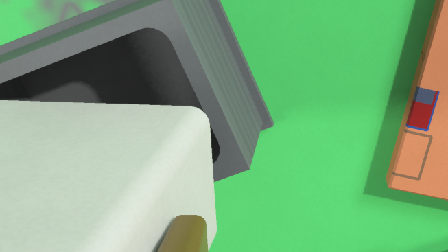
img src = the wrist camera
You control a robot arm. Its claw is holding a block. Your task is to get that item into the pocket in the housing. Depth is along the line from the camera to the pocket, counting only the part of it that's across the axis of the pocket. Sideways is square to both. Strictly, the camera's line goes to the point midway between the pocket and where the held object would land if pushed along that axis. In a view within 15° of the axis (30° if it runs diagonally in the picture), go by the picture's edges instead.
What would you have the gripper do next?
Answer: Swing the block's tail end 2.4° right and 4.6° towards the camera, pivoting on its leading end. Twist it 21.0° counterclockwise, as seen from its tail end. Move the block 7.0 mm left and 1.7 mm towards the camera. Then guide it straight in.

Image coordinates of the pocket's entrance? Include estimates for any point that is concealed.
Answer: [90, 132]

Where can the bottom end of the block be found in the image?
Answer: [101, 173]

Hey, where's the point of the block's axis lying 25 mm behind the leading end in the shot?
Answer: [33, 247]

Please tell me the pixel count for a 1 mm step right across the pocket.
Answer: 5.0

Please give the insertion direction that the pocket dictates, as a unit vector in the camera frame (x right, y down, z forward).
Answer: [0.00, -0.28, 0.96]

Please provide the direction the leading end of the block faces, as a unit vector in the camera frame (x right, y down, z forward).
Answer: [0.09, -0.31, 0.95]

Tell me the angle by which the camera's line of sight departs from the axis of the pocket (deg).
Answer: 30.5°

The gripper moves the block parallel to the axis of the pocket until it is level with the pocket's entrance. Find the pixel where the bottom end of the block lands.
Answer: [113, 158]

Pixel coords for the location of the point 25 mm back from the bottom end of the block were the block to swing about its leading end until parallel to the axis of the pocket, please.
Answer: [46, 243]
